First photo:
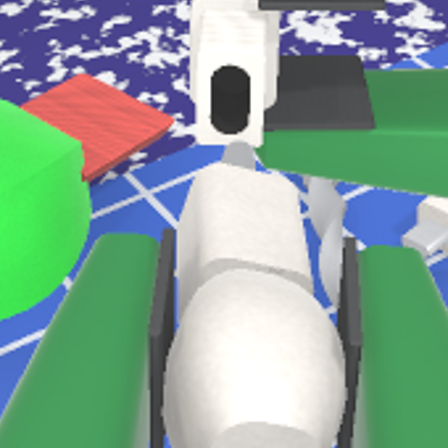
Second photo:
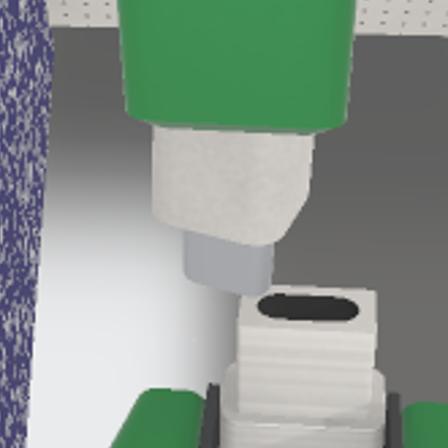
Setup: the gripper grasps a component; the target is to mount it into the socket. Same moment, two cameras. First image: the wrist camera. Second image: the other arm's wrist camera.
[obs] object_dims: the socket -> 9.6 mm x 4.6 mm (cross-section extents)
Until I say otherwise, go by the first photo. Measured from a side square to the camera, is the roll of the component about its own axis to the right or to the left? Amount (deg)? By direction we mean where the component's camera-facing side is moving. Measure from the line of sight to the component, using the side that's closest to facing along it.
right, 21.7°
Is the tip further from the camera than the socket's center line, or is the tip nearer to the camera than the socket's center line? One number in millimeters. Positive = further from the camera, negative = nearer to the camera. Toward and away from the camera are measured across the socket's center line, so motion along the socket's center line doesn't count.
8
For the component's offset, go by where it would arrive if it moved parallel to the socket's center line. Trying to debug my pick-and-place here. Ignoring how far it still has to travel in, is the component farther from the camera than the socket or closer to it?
Farther
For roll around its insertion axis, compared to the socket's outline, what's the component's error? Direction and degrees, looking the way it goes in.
Clockwise 15.9°
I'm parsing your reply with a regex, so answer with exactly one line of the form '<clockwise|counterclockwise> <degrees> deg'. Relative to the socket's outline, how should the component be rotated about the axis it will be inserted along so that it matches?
counterclockwise 15.9 deg
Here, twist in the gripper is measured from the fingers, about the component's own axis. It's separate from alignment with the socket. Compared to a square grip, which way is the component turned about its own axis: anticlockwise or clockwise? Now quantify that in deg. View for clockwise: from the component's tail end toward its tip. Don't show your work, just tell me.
clockwise, 15.7°
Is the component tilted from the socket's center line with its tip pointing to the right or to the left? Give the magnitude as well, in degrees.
left, 5.5°
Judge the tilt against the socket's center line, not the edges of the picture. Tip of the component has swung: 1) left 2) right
1
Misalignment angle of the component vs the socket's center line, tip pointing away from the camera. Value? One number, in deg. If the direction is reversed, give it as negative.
2.7
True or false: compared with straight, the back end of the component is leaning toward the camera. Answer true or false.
true
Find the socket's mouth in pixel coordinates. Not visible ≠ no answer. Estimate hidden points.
(230, 100)
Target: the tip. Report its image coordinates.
(232, 169)
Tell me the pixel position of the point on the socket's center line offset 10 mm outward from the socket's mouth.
(226, 151)
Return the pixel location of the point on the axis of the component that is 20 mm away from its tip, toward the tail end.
(242, 279)
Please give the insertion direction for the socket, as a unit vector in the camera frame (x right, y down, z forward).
[0.06, -0.54, 0.84]
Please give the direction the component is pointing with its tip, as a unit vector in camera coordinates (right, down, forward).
[-0.04, -0.50, 0.86]
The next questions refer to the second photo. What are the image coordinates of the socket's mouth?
(308, 307)
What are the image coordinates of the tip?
(226, 279)
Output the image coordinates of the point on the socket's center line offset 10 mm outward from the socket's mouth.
(313, 212)
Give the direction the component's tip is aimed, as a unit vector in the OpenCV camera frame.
[-0.07, 0.82, 0.57]
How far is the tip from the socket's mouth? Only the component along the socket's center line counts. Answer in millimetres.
3 mm
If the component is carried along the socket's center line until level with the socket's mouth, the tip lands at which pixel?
(226, 306)
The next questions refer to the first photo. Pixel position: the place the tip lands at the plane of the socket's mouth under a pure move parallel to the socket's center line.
(233, 154)
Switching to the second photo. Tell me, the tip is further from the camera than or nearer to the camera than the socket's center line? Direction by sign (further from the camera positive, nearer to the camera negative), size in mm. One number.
0
